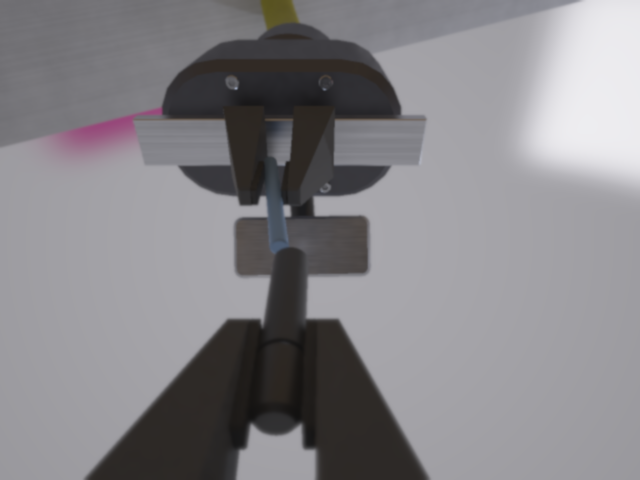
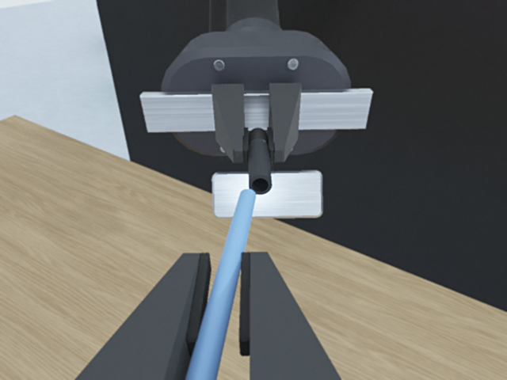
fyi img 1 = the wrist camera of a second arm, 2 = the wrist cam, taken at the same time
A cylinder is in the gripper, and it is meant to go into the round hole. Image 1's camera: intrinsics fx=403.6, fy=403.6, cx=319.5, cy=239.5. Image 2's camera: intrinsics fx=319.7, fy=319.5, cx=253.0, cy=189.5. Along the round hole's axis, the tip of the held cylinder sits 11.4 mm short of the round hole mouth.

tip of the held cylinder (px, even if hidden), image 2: (248, 194)

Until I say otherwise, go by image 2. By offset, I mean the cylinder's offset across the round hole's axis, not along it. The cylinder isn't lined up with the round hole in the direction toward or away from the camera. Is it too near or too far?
Too near

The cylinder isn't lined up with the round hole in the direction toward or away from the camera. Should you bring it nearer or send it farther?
Farther
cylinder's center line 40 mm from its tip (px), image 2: (215, 321)
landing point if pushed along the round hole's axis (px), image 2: (248, 173)
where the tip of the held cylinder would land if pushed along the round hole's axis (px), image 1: (275, 277)
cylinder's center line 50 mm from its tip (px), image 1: (270, 165)
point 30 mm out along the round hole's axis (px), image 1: (297, 196)

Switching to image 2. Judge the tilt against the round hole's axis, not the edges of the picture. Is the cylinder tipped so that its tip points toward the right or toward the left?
Its tip points toward the right.

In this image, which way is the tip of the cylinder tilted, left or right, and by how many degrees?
Right, 8 degrees
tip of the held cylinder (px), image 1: (279, 247)
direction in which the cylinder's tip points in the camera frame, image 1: [0.14, 0.56, -0.82]
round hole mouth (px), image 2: (260, 185)
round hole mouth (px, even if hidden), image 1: (290, 261)

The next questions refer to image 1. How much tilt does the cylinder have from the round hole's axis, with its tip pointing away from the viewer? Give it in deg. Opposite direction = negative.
-1

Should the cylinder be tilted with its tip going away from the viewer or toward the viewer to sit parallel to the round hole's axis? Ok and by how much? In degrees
away, 1°
